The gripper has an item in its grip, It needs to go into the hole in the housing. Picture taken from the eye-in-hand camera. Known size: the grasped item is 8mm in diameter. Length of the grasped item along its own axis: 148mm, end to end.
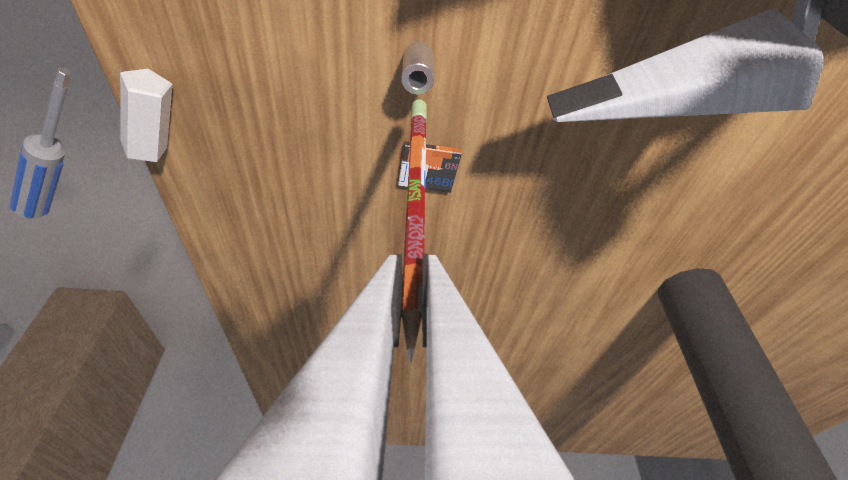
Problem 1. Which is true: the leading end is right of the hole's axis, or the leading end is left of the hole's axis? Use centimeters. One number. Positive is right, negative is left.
0.12

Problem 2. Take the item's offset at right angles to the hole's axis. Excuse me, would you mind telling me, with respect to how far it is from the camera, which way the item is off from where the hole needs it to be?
Too far from the camera

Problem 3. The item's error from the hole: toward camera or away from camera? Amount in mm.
Away from camera, 14.3 mm.

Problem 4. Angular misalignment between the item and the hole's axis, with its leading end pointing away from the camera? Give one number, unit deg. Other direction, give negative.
0
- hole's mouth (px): [417, 79]
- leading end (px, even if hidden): [419, 105]
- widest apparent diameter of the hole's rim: 19 px
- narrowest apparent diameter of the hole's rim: 18 px
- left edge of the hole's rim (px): [408, 79]
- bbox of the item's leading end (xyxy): [413, 100, 424, 110]
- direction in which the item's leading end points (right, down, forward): [0.02, -0.74, 0.68]
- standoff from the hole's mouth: 0.02 cm
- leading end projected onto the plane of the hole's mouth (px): [419, 105]
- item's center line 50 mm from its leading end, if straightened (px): [417, 163]
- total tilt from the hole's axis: 0°
